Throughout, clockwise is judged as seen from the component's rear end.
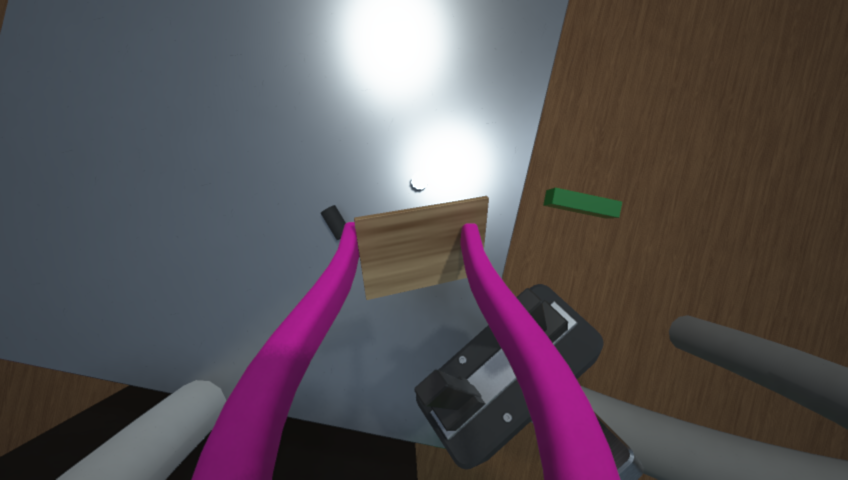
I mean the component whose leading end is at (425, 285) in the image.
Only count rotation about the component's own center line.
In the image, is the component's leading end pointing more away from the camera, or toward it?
Away

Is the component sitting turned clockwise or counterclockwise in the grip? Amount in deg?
16° counterclockwise

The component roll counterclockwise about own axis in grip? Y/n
Yes
